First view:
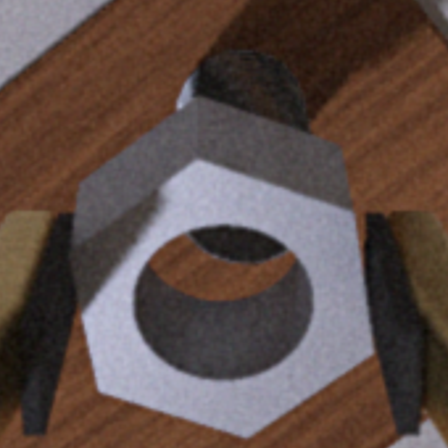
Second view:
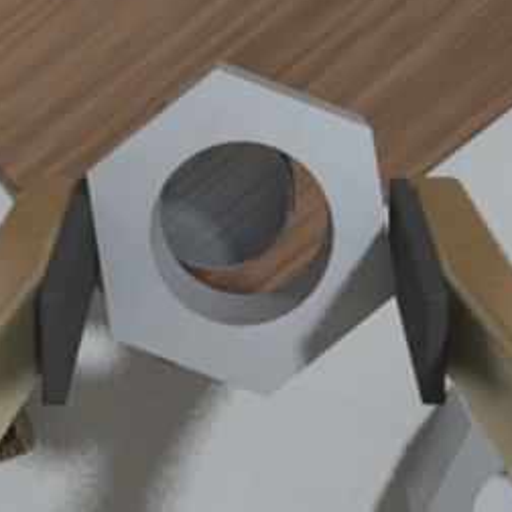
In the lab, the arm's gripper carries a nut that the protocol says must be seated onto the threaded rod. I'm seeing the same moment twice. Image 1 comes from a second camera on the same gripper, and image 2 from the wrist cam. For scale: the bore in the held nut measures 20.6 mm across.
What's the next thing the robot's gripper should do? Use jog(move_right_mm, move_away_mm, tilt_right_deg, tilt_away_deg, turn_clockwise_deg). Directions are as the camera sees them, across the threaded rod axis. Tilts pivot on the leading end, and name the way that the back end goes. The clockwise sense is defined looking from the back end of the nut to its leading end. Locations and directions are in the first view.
jog(3.3, -0.8, 0, -8, 0)
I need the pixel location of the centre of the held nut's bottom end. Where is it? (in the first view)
(221, 229)
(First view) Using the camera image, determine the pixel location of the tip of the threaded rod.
(246, 196)
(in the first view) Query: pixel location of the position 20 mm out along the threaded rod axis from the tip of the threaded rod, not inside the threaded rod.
(250, 258)
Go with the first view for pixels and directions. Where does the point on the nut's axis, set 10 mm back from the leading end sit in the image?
(222, 271)
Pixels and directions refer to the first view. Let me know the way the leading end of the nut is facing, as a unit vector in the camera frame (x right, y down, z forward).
[-0.01, -0.36, 0.93]
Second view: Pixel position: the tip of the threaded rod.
(218, 198)
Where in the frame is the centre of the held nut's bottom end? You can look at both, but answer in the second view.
(243, 210)
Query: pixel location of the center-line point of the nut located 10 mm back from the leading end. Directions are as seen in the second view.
(242, 223)
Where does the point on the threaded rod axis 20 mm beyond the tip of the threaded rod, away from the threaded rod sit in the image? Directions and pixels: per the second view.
(214, 246)
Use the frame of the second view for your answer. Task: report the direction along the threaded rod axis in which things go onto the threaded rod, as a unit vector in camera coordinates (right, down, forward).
[0.00, -0.12, 0.99]
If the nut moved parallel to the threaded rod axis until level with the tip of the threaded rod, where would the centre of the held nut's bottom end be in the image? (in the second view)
(243, 191)
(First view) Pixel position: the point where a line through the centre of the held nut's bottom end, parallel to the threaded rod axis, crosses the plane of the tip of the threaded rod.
(221, 203)
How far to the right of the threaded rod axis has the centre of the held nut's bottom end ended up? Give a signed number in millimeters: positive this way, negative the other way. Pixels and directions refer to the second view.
3
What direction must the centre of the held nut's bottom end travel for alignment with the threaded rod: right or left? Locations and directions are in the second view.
left
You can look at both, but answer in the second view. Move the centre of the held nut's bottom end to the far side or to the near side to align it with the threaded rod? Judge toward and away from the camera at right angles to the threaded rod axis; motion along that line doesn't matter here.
far side
